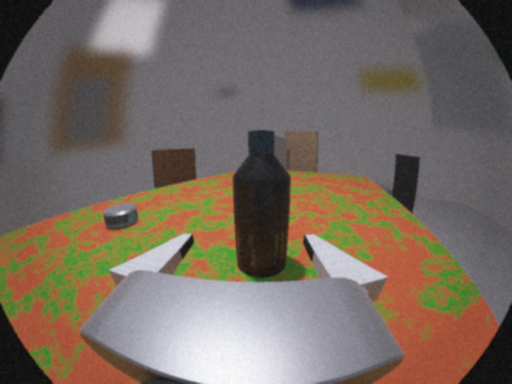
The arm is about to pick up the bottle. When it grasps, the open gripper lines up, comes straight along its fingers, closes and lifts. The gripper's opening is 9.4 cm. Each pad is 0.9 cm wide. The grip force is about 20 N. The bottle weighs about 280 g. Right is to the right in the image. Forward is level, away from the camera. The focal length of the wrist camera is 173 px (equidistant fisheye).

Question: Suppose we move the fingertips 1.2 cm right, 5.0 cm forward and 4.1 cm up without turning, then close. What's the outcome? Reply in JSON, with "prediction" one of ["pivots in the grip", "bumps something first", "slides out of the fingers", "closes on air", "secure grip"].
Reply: {"prediction": "secure grip"}

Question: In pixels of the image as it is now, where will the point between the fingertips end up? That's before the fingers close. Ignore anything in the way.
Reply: [260, 181]

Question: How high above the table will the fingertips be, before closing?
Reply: 10.6 cm
